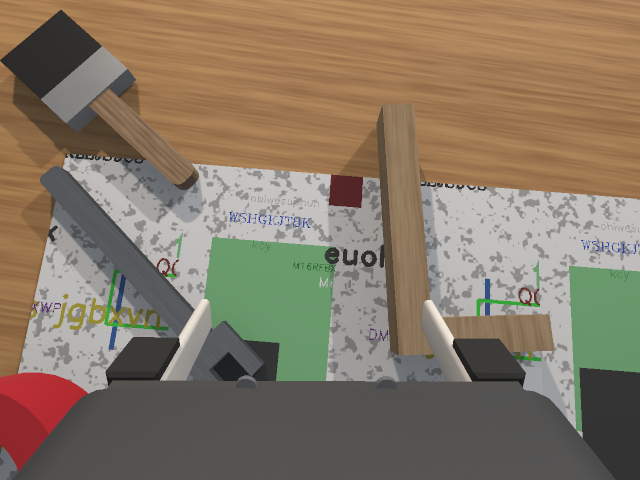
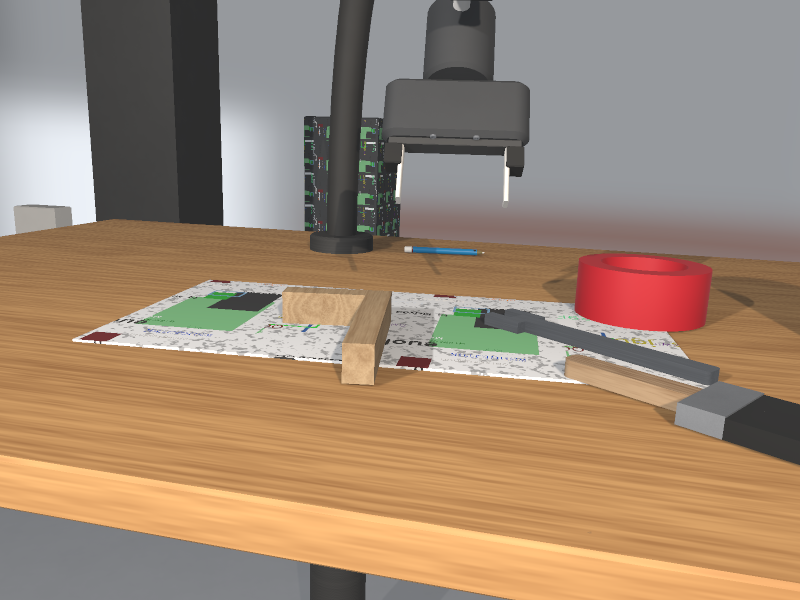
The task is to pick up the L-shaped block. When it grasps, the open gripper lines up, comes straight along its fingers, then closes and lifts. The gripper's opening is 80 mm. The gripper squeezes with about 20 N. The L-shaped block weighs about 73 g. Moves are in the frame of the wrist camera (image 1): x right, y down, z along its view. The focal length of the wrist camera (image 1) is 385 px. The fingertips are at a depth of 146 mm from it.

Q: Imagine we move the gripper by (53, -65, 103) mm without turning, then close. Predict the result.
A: It's held firmly, and lifts cleanly.
